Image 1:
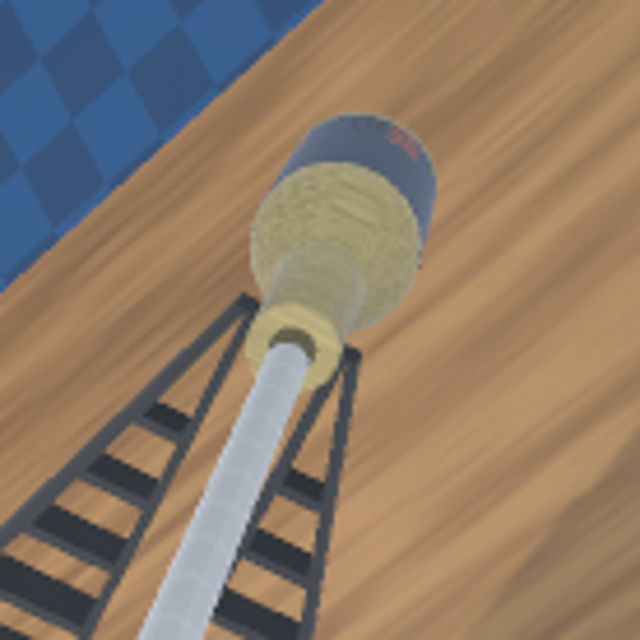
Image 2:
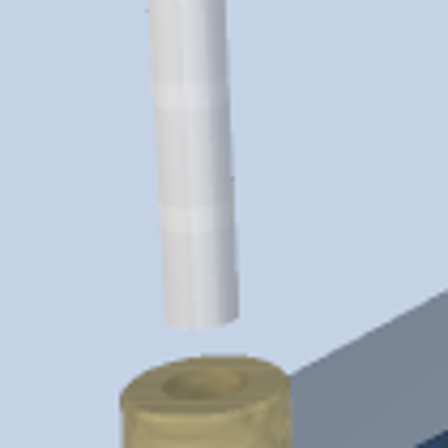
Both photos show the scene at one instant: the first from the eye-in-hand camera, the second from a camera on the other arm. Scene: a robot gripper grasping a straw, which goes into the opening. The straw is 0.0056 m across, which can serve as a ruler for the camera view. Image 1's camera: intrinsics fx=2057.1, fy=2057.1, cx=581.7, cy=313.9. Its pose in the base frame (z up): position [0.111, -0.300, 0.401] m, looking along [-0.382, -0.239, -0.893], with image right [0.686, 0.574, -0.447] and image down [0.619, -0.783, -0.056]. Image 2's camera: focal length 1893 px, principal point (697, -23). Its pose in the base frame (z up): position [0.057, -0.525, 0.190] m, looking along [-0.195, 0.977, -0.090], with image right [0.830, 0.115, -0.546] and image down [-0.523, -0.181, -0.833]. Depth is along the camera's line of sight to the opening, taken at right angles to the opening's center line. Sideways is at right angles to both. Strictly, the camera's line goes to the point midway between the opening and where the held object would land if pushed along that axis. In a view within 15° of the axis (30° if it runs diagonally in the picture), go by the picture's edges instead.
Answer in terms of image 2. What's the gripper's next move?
It's lined up and straight, so slide it straight in.

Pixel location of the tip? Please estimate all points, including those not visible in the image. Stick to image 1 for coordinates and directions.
(287, 362)

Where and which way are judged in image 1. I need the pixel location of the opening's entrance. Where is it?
(292, 349)

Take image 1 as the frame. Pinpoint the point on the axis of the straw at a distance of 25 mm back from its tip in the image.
(259, 428)

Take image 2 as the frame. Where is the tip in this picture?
(202, 316)

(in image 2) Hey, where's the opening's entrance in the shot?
(205, 384)

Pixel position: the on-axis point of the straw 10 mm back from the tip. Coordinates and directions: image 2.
(196, 189)

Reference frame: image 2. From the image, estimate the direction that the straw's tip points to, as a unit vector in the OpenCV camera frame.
[0.00, 0.98, 0.18]

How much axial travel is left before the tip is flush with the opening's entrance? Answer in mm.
5.5 mm

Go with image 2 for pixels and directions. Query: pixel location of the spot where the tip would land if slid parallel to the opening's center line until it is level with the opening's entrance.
(205, 384)

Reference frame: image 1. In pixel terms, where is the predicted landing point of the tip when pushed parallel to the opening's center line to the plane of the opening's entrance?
(292, 349)

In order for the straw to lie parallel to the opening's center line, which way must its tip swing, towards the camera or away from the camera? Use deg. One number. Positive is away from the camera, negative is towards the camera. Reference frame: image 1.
0.0
